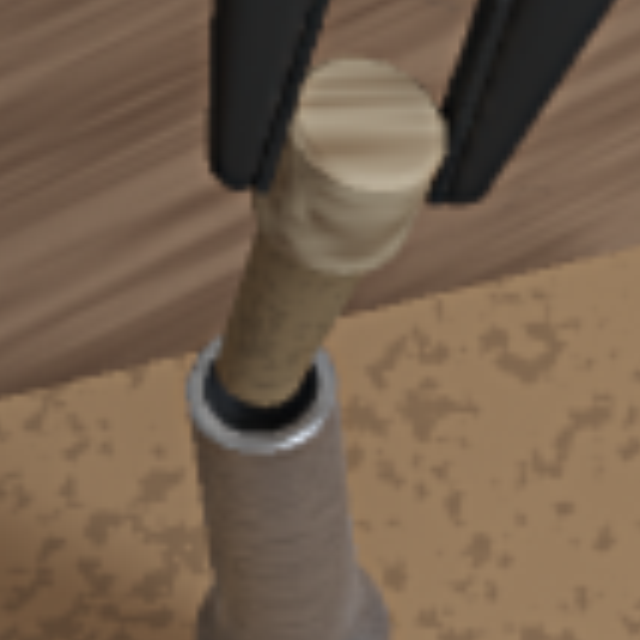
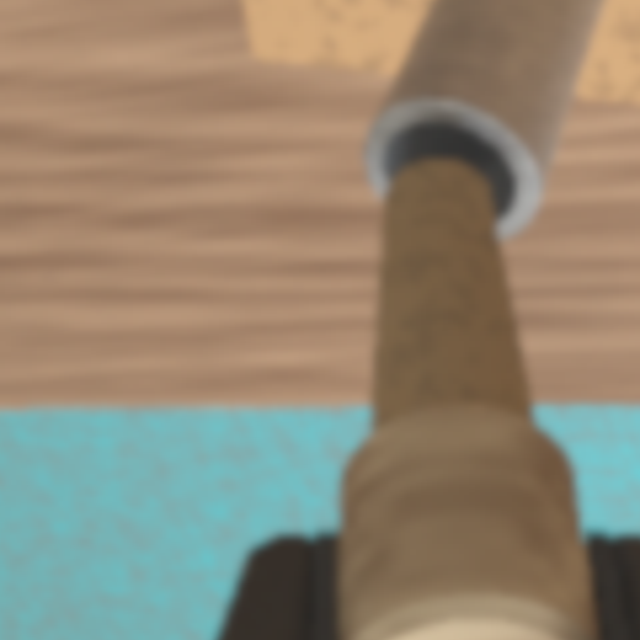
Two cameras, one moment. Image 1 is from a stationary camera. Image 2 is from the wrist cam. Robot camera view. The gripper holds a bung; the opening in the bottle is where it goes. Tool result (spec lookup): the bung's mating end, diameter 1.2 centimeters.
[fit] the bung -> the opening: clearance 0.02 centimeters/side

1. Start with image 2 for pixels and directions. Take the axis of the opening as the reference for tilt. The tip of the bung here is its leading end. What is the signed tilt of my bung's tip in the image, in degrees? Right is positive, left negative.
-18°
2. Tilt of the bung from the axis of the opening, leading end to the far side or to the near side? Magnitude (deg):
6° to the far side
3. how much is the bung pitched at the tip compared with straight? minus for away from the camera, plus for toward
-6°
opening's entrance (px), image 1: (261, 384)
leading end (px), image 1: (258, 368)
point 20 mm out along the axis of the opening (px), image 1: (248, 279)
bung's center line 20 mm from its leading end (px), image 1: (307, 257)
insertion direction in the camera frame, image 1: [0.01, 0.68, 0.73]
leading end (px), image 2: (437, 200)
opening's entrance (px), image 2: (448, 176)
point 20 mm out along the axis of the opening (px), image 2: (378, 348)
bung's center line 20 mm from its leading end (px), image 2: (450, 386)
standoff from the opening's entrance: 3.1 mm
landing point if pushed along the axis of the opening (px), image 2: (447, 176)
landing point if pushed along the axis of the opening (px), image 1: (260, 384)
